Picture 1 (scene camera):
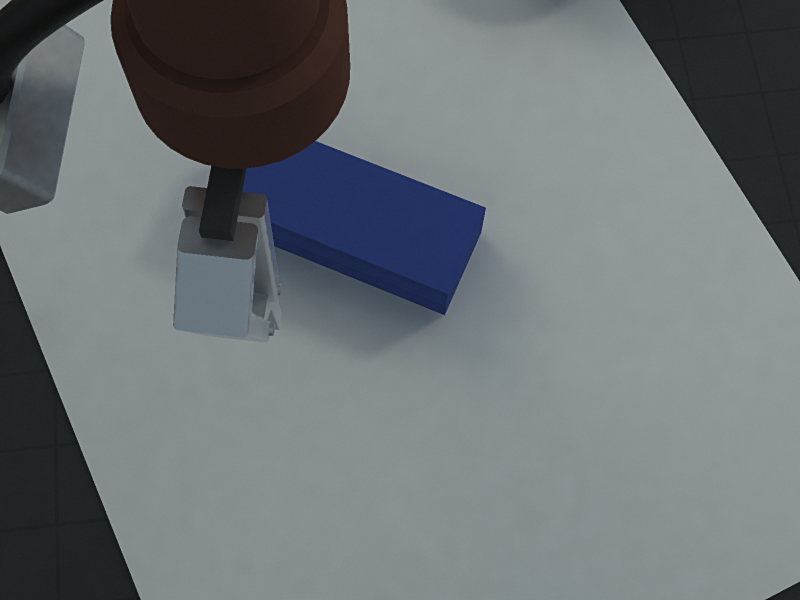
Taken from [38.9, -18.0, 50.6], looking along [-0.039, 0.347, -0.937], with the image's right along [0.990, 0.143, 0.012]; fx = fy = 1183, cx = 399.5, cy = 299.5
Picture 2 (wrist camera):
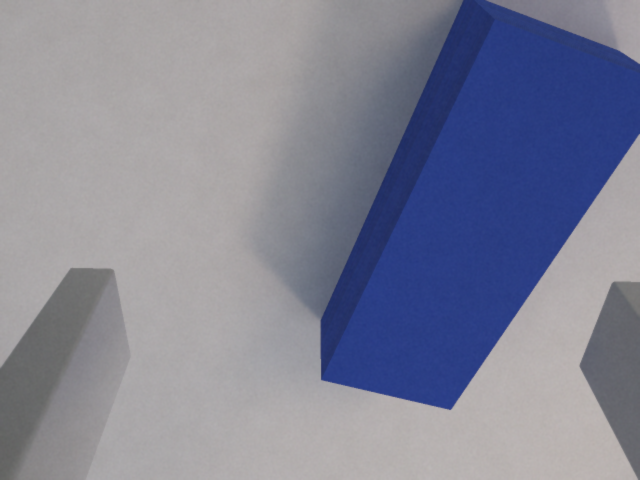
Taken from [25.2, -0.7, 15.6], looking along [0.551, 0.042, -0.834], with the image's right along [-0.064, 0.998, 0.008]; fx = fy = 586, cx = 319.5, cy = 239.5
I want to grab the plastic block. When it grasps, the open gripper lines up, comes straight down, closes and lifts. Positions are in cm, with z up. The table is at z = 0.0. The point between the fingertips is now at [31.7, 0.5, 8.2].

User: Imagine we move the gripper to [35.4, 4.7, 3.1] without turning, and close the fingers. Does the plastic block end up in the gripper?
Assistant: No

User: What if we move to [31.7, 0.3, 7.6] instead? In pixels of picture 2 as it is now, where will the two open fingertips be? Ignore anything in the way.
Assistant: [123, 297] and [573, 308]

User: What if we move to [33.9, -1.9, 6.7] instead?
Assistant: [38, 348] and [420, 356]

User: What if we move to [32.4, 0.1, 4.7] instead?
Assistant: [155, 237] and [507, 246]

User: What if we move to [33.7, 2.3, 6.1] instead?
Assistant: [245, 327] and [607, 335]

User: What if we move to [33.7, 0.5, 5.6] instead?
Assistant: [166, 308] and [519, 316]

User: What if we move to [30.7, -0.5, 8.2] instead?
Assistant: [51, 264] and [554, 277]
